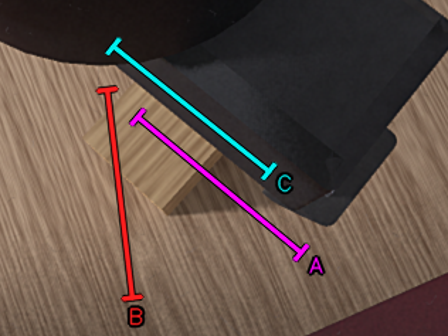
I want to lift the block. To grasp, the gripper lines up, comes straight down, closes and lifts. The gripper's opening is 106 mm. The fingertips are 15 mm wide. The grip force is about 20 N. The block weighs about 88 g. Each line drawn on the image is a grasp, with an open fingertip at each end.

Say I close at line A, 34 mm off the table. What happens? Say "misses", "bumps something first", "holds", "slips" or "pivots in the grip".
bumps something first
